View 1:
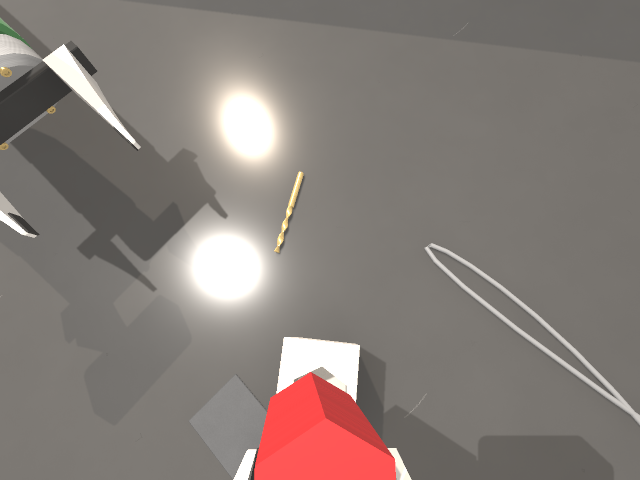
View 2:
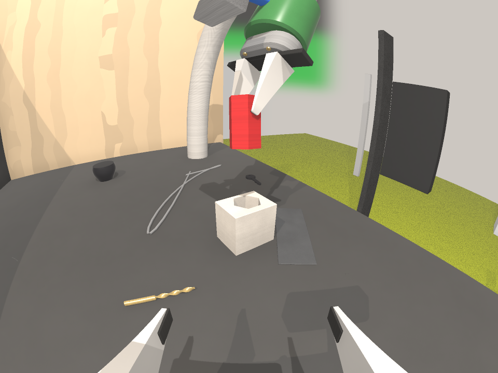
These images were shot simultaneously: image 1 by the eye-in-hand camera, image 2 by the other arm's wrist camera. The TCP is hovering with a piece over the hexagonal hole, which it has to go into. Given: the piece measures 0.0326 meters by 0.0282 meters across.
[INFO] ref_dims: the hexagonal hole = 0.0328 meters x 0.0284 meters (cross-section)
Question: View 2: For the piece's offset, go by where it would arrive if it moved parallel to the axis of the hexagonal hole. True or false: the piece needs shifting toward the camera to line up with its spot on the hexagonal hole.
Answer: False

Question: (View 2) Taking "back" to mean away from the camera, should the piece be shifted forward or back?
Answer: back

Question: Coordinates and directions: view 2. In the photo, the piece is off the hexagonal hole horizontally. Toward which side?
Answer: The left side

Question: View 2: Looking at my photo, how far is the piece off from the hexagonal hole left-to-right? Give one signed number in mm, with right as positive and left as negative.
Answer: -3 mm

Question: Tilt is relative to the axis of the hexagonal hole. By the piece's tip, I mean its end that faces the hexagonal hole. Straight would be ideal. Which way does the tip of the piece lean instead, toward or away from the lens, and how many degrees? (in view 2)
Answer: Toward the lens, 9°

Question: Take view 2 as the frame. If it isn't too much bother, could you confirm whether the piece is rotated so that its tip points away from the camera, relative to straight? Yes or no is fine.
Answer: No

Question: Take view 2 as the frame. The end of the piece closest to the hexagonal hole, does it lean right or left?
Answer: It leans right.
